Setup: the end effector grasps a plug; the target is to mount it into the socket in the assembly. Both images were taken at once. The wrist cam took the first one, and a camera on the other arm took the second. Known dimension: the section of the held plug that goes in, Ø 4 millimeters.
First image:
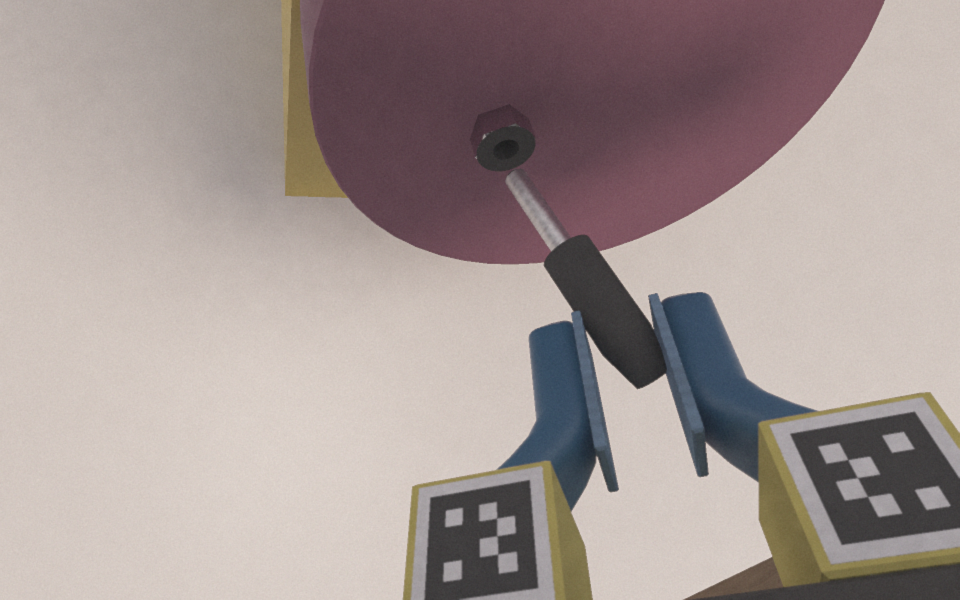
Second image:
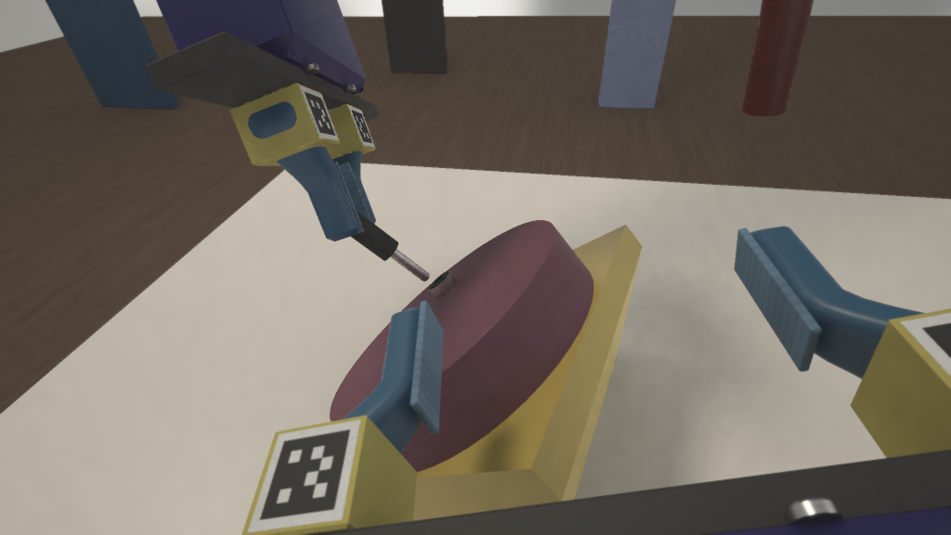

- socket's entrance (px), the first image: x=505, y=149
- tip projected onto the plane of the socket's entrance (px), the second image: x=432, y=284
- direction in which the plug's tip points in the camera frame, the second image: [0.71, 0.57, 0.41]
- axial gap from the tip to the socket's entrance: 3.3 mm
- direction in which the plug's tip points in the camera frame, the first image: [-0.47, -0.79, 0.39]
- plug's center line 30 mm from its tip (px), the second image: x=364, y=232
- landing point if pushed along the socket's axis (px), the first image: x=509, y=161

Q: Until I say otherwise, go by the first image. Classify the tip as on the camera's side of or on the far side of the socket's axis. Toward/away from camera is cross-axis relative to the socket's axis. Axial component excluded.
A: far side

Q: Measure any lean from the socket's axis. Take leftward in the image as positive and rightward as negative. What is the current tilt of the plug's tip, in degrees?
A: 14°

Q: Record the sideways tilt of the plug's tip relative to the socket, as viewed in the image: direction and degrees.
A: Left, 14°
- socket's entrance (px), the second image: x=438, y=279

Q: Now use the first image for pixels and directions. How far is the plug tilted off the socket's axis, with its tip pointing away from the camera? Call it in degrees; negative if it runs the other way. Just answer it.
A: -7

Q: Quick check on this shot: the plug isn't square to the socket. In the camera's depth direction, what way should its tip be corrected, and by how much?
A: Away from the camera, 7°
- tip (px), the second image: x=427, y=278
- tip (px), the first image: x=513, y=174
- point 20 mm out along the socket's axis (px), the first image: x=535, y=240

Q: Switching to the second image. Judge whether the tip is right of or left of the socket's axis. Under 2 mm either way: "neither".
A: left

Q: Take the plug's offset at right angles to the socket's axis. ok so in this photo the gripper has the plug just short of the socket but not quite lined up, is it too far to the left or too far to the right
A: too far to the left

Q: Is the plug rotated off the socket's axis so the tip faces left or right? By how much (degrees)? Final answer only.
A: right, 11°

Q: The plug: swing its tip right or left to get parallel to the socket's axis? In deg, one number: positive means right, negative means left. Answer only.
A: -11

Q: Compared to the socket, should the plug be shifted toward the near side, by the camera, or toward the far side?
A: Toward the near side, 1.0 mm.

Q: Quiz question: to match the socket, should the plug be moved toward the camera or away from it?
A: Toward it
